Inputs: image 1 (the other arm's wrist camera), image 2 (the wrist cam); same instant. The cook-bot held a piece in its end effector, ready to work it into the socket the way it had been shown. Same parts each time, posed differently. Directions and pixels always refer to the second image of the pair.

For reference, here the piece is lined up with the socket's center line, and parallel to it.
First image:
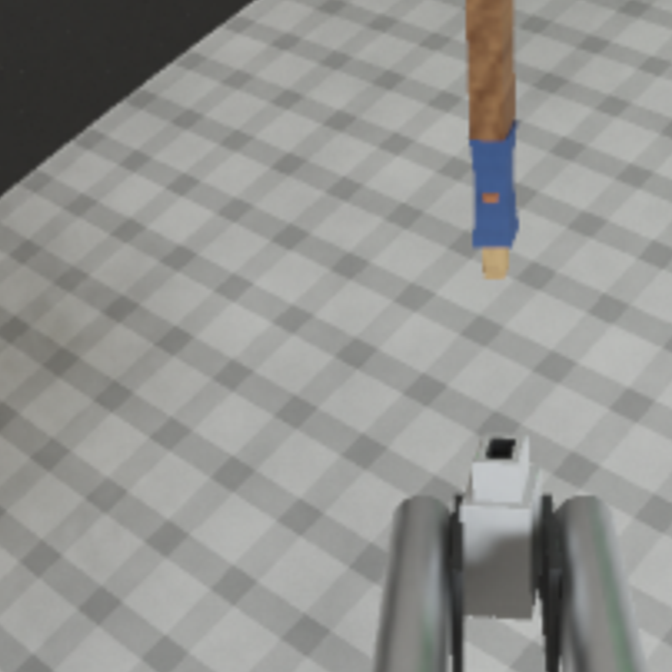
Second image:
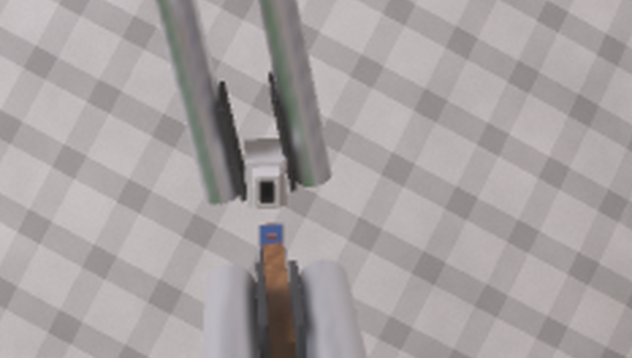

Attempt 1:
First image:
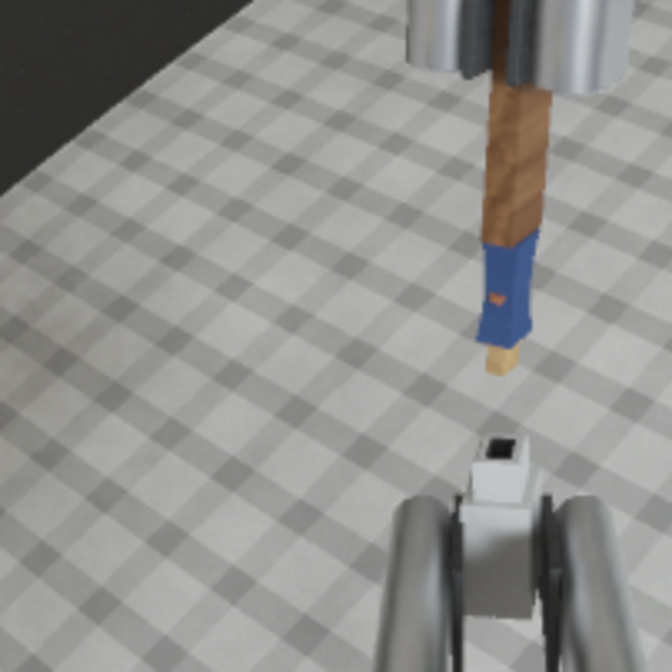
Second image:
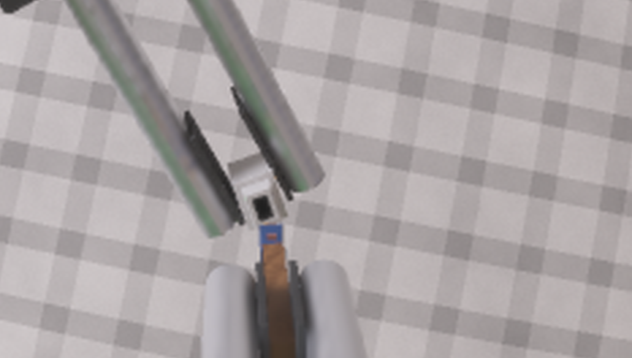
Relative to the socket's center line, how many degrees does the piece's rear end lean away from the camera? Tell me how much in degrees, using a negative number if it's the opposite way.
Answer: 2
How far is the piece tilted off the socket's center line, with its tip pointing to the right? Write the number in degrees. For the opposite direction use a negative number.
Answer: 5
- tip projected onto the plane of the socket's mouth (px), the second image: [265, 216]

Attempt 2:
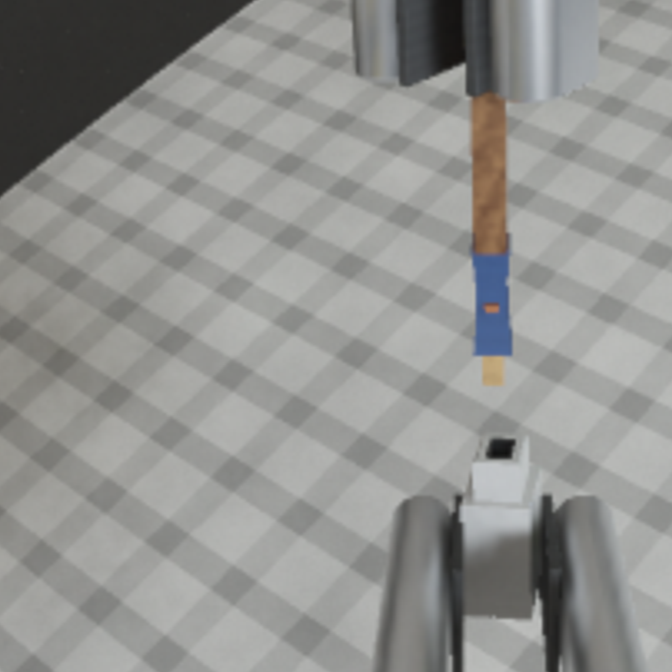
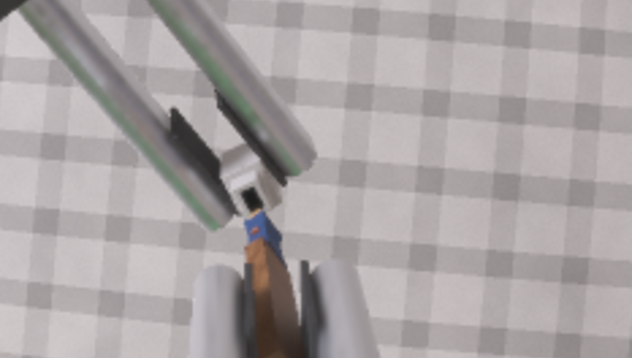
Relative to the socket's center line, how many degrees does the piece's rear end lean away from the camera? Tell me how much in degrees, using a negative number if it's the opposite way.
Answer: 4
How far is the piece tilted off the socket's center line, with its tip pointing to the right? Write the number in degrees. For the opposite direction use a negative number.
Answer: -2
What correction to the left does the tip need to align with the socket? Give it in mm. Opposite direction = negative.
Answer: 2
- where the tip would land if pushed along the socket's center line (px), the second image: [260, 204]

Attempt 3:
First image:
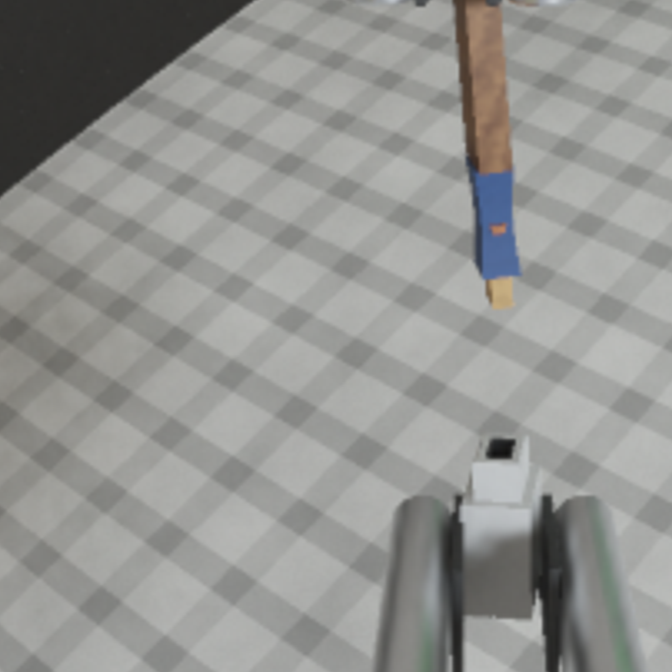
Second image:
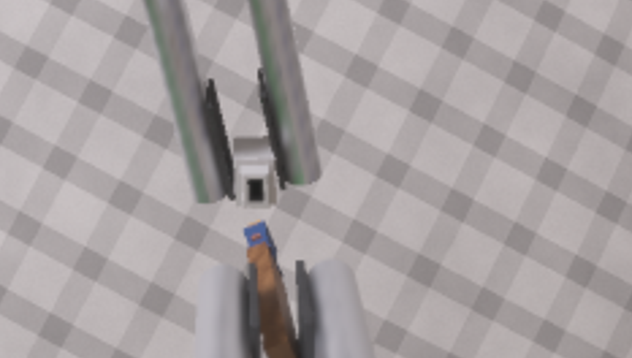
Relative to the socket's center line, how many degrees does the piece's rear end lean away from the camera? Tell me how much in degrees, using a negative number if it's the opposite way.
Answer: 1
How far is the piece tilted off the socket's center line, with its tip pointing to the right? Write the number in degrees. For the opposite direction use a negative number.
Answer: -3
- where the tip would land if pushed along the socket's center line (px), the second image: [256, 198]

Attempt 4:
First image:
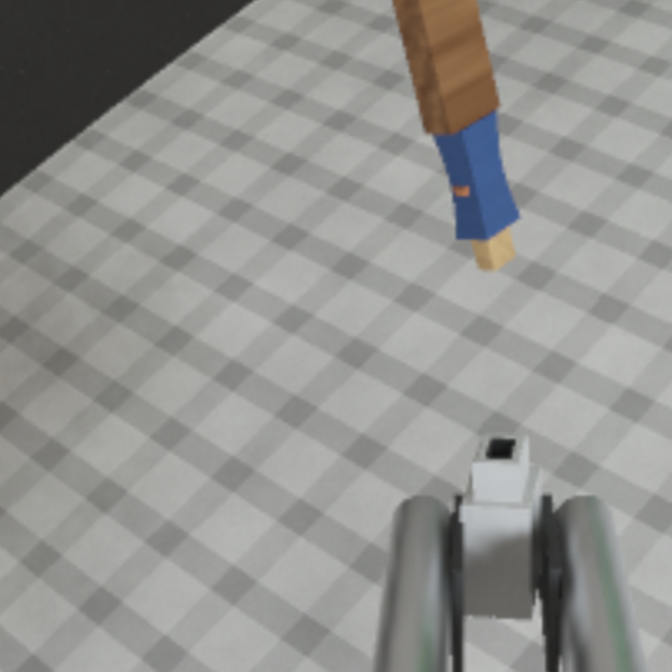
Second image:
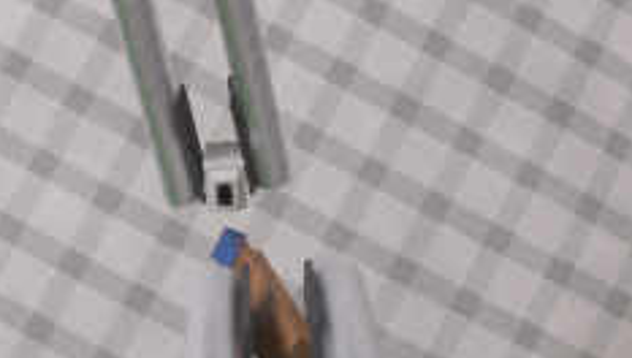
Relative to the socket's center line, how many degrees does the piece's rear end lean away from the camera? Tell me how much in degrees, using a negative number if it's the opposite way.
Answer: -1
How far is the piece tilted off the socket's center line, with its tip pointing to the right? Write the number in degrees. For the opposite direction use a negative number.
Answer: -11
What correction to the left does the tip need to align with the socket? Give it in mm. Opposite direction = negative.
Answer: 0
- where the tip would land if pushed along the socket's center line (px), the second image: [224, 195]
